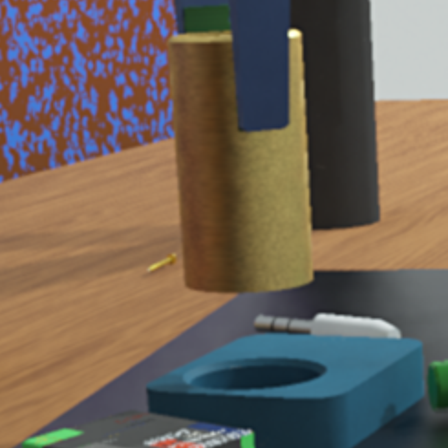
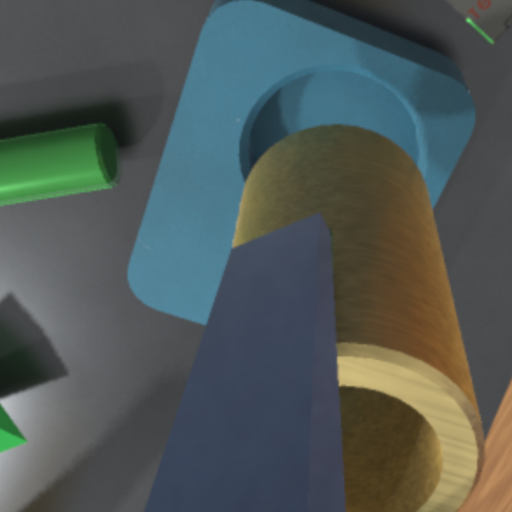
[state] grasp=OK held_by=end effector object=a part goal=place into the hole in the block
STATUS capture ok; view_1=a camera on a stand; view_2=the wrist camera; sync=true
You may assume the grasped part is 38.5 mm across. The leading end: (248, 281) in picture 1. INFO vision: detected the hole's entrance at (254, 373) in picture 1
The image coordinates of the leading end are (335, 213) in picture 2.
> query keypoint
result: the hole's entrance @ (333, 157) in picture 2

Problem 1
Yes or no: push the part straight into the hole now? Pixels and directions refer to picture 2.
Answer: Yes. It's lined up and straight, so guide it straight in.
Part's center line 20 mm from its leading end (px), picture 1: (244, 214)
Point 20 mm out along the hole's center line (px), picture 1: (250, 308)
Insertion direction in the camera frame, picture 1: [0.05, 0.96, 0.26]
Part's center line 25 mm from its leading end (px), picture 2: (336, 278)
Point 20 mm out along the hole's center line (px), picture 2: (334, 196)
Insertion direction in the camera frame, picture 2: [0.00, -0.54, 0.84]
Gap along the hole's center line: 28.2 mm
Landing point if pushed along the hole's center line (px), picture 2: (334, 157)
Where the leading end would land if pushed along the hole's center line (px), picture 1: (254, 373)
